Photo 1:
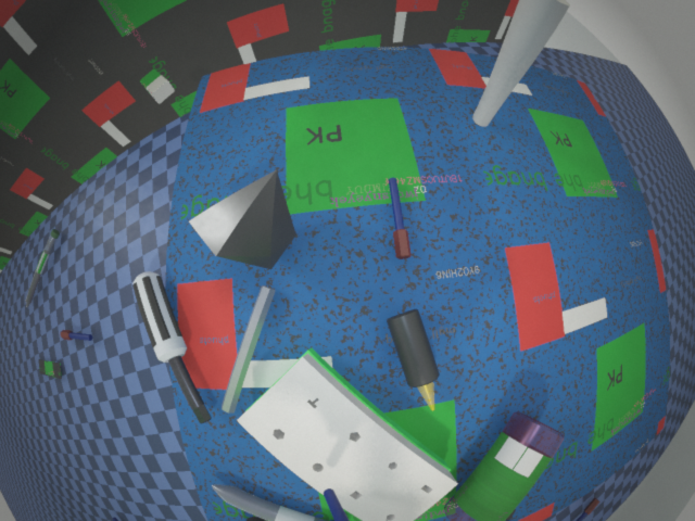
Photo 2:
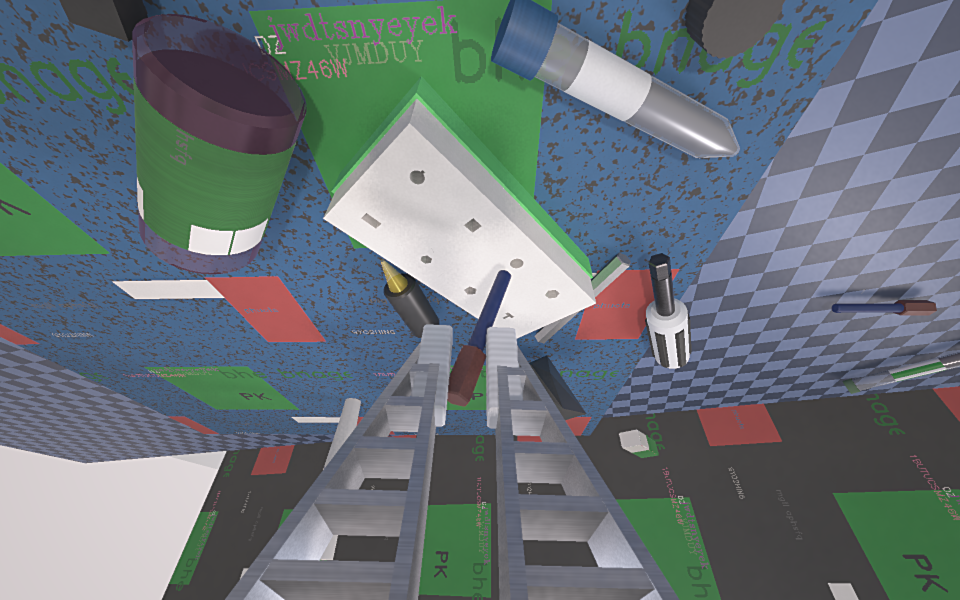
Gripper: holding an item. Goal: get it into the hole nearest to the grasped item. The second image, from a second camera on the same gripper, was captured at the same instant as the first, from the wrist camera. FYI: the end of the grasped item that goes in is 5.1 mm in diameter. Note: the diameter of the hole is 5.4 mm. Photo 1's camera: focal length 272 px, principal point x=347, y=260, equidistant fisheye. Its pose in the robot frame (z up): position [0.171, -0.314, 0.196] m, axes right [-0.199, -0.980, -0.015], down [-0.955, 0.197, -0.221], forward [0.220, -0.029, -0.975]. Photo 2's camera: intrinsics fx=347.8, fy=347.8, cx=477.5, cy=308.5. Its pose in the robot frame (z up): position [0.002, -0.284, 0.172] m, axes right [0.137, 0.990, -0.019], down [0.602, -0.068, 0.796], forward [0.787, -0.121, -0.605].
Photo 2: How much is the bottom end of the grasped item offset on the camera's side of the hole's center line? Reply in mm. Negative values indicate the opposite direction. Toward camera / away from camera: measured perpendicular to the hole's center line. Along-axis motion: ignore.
7.5
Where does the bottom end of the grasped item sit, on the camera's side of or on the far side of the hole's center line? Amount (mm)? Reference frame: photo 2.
Camera's side, 7.5 mm
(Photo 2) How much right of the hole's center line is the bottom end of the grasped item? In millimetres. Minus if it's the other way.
-4.7
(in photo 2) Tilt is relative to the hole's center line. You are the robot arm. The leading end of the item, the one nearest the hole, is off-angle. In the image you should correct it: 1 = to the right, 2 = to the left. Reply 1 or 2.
2
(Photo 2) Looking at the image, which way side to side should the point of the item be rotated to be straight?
Left
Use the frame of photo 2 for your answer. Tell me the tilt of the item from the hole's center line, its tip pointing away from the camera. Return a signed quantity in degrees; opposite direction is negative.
3
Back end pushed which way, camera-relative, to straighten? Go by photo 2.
Away from the camera.
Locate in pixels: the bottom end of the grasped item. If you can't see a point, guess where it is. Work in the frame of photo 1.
x=328, y=492
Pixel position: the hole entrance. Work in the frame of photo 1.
x=317, y=467
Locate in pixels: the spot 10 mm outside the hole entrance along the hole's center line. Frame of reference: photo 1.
x=315, y=477
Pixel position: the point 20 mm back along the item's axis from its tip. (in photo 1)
x=340, y=517
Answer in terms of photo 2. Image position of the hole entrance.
x=516, y=263
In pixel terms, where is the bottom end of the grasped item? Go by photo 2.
x=504, y=274
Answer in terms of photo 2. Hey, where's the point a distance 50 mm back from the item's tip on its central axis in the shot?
x=454, y=398
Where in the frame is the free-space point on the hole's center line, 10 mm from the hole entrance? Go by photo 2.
x=518, y=282
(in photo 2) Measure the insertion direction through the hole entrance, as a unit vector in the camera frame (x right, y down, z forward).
[0.02, -0.80, 0.61]
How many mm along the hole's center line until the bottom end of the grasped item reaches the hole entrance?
12.4 mm
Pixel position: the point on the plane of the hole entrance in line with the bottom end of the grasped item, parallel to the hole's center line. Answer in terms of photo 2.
x=503, y=250
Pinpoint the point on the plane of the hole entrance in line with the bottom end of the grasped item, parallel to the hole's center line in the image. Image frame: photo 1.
x=330, y=478
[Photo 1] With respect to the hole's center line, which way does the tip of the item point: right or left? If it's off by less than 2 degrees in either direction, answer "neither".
Left
